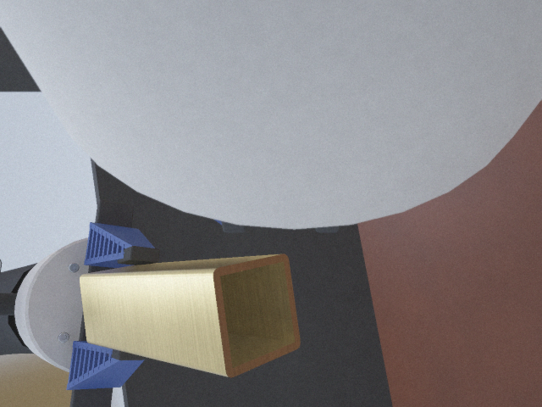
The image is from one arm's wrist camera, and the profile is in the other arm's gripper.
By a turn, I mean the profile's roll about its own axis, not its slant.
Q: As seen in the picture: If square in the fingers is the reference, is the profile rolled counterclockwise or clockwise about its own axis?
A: Counterclockwise
